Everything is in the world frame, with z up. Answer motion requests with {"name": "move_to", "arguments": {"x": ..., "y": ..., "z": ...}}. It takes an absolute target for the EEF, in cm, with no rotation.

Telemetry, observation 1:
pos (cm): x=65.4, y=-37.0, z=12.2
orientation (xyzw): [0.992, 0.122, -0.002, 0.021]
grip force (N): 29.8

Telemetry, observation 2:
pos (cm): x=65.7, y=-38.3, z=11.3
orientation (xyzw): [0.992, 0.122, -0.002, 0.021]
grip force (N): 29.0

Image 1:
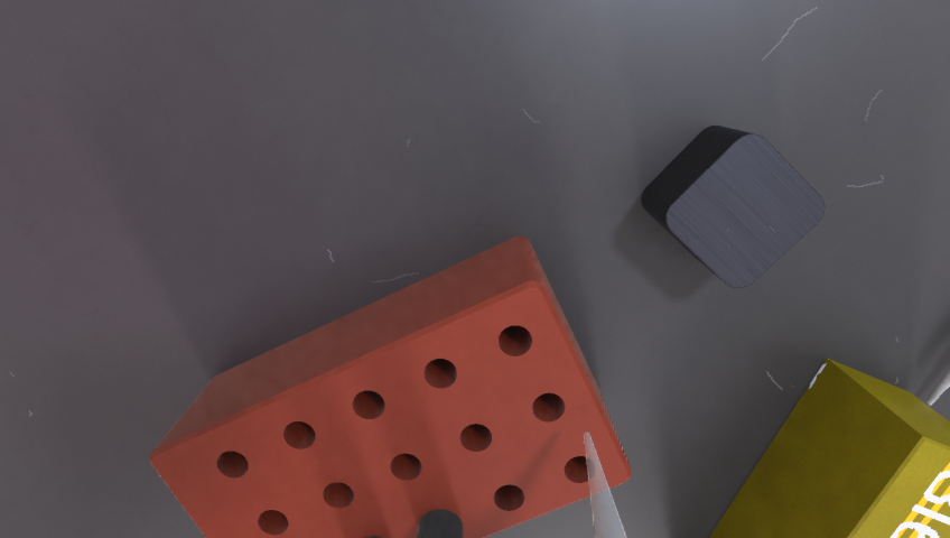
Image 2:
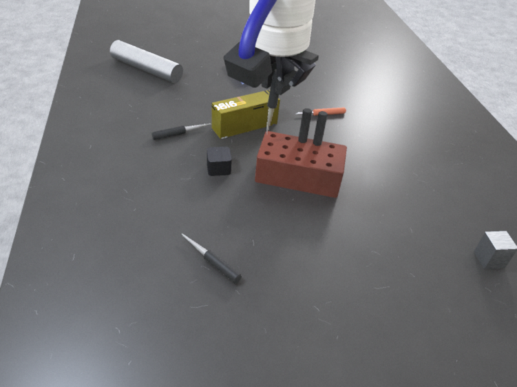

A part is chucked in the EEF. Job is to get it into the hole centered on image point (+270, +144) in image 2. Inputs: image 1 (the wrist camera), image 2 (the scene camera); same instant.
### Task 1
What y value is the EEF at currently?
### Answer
-38.3
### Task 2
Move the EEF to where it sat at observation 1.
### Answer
{"name": "move_to", "arguments": {"x": 65.4, "y": -37.0, "z": 12.2}}
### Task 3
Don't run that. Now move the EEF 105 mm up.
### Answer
{"name": "move_to", "arguments": {"x": 65.7, "y": -38.3, "z": 21.8}}
